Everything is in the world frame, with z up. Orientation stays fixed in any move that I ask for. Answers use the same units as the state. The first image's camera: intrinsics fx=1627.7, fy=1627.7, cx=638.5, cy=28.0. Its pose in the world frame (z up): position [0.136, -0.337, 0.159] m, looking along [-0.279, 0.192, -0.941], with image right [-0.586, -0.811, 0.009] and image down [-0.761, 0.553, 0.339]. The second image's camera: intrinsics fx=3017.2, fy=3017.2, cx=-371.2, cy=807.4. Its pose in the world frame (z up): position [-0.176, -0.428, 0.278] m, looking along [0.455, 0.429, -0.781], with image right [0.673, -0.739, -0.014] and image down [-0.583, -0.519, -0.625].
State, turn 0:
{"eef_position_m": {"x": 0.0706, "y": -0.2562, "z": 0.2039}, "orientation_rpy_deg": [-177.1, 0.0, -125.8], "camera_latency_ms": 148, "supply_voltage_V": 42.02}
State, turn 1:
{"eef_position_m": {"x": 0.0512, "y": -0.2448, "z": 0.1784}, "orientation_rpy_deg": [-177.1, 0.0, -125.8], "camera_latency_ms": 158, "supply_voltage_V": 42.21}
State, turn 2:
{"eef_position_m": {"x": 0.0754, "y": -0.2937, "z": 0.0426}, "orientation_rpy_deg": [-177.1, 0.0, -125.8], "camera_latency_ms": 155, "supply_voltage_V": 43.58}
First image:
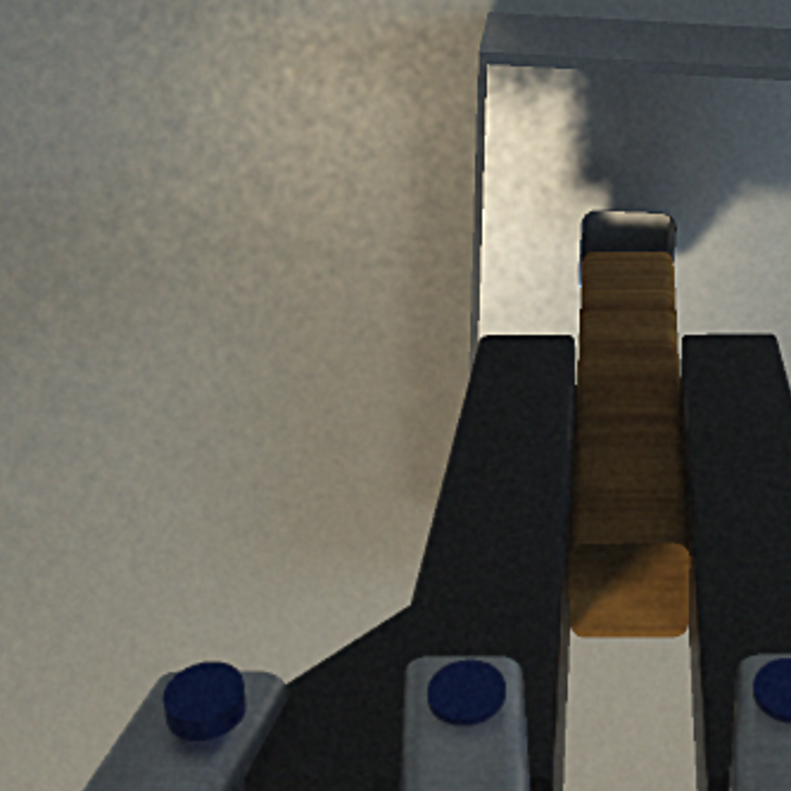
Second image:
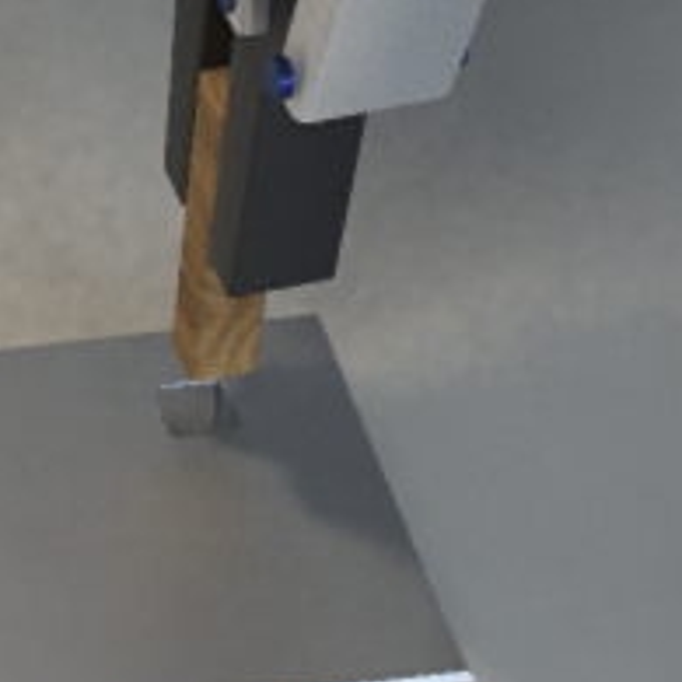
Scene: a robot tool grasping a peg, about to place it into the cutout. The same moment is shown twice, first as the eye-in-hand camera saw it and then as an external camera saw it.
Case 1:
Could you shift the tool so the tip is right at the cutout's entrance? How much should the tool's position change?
{"x": -0.0007, "y": 0.0006, "z": -0.0093}
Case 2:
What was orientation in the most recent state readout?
[-177.1, 0.0, -125.8]
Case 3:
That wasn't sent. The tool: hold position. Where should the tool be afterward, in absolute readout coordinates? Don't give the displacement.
{"x": 0.0754, "y": -0.2937, "z": 0.0426}
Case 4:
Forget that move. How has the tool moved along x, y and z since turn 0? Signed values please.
{"x": 0.0048, "y": -0.0375, "z": -0.1613}
